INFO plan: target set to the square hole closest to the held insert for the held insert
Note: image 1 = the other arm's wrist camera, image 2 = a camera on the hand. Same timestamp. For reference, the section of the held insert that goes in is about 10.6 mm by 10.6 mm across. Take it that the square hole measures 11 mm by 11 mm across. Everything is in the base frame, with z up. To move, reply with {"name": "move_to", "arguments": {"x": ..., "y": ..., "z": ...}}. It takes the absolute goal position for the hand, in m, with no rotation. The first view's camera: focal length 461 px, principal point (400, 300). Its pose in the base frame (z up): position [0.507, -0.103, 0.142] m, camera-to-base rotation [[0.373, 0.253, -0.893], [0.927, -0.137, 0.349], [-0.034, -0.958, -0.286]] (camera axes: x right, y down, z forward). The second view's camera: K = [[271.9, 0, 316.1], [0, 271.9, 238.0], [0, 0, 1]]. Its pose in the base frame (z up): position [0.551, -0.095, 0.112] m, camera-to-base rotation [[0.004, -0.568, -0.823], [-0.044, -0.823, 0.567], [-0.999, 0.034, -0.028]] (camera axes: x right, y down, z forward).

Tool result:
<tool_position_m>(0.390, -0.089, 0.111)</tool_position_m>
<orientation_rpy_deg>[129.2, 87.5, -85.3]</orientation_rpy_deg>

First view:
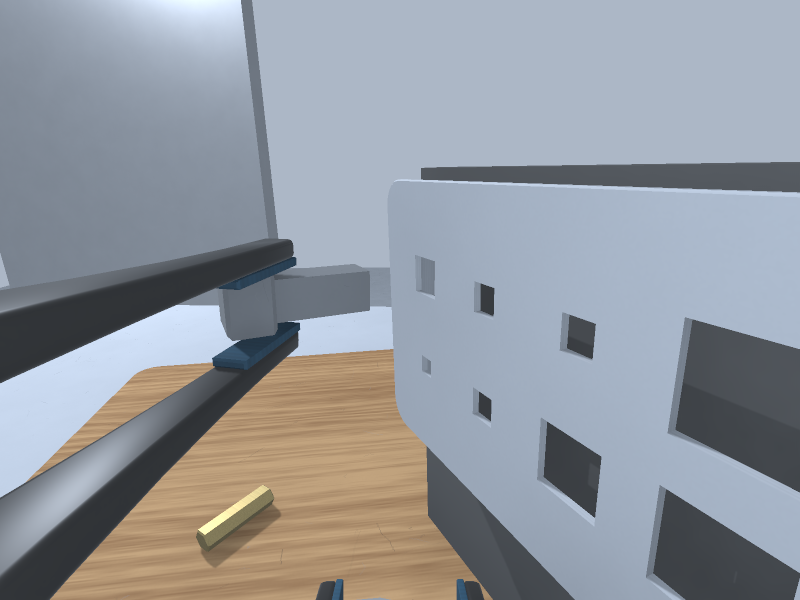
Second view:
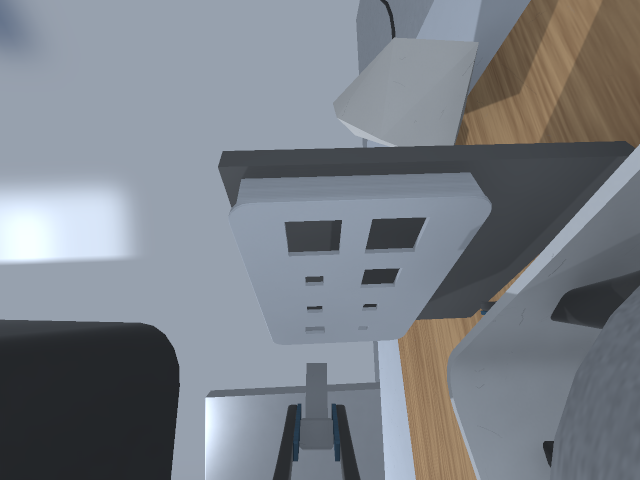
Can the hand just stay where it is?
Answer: {"name": "move_to", "arguments": {"x": 0.390, "y": -0.089, "z": 0.111}}
